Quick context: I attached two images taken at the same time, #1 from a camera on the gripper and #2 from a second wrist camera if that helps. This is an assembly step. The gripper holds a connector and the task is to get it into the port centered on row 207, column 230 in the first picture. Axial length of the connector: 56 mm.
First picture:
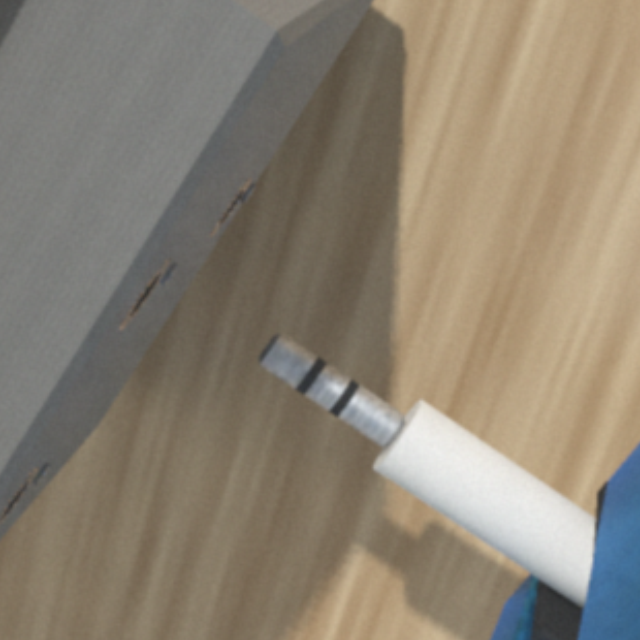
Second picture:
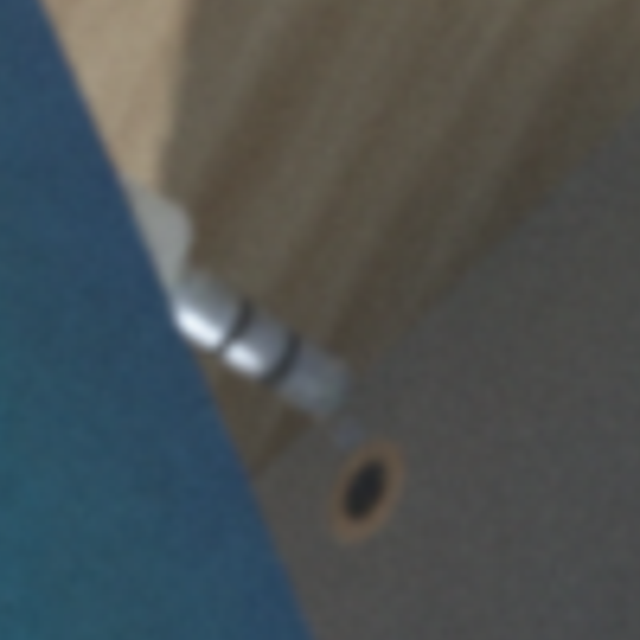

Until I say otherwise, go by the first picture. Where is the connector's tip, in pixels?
(266, 345)

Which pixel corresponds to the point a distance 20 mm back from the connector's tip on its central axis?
(452, 470)

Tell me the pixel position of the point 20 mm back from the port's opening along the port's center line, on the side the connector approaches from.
(420, 333)

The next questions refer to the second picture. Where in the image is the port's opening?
(365, 490)

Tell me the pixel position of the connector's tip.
(337, 393)

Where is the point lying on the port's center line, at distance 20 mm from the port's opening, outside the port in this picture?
(99, 326)

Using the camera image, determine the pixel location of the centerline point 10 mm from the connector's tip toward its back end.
(199, 304)

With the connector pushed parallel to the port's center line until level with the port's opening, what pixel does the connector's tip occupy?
(463, 472)

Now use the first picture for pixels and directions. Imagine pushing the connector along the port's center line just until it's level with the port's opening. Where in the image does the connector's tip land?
(174, 286)

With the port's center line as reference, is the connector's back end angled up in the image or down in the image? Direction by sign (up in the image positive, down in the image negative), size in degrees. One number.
-1

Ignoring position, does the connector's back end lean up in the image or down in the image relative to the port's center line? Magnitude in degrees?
1° down

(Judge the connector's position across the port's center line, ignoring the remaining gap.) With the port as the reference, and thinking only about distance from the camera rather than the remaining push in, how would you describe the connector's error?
Closer to the camera than the target

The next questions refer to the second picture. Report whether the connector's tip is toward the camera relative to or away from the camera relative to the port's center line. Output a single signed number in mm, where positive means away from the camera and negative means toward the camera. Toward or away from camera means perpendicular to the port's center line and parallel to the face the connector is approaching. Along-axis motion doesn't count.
-7.6

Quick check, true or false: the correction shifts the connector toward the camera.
False
